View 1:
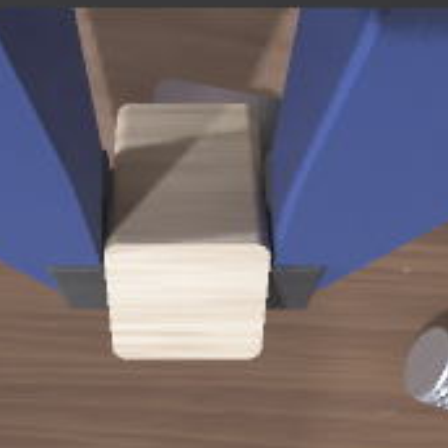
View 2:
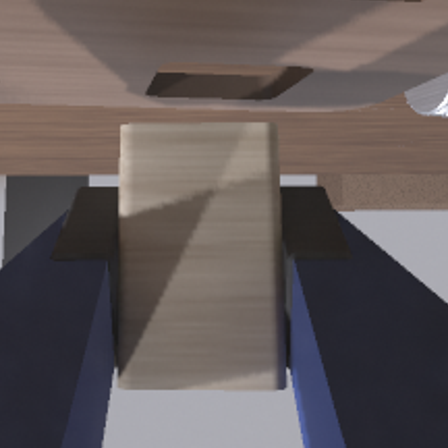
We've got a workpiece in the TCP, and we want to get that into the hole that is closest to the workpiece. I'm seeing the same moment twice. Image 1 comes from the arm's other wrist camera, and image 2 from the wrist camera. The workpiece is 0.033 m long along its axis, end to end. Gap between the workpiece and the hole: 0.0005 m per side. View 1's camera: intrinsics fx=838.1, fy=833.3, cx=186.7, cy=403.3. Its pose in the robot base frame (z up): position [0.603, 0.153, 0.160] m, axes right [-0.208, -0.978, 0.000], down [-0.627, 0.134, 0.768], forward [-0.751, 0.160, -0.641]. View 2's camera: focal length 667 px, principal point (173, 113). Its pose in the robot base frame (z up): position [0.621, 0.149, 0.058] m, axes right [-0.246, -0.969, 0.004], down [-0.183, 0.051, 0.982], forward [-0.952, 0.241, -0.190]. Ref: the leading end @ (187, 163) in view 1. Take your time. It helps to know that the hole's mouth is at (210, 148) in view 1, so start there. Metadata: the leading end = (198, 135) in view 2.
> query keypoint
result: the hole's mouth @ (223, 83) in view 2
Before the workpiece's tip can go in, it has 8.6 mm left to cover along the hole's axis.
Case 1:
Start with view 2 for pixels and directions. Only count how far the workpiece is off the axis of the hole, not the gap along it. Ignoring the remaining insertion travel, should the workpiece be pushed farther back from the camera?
Yes.

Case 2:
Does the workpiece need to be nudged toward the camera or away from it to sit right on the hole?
Away from it

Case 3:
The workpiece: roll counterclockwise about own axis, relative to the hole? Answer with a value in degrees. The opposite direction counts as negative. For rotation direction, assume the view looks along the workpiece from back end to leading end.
12

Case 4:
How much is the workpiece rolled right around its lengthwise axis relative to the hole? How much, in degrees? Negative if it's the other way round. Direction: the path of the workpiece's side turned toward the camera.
-12

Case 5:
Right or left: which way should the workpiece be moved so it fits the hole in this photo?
right

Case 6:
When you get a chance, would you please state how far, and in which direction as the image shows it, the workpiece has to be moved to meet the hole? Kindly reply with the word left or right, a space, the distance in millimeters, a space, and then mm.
right 3.9 mm

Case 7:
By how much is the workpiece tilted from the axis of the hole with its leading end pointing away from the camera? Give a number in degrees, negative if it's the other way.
0
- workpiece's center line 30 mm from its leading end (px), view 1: (187, 289)
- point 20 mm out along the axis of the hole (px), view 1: (212, 221)
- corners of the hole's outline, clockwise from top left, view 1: (157, 76), (292, 102), (256, 211), (135, 190)
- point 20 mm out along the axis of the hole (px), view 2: (226, 214)
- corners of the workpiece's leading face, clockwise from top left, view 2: (118, 123), (279, 122), (264, 145), (133, 146)
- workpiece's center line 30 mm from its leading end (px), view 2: (201, 348)
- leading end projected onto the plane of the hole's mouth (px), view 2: (198, 79)
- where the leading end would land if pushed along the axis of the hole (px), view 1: (187, 134)

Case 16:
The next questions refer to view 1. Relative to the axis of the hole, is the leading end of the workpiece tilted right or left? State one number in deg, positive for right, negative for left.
0
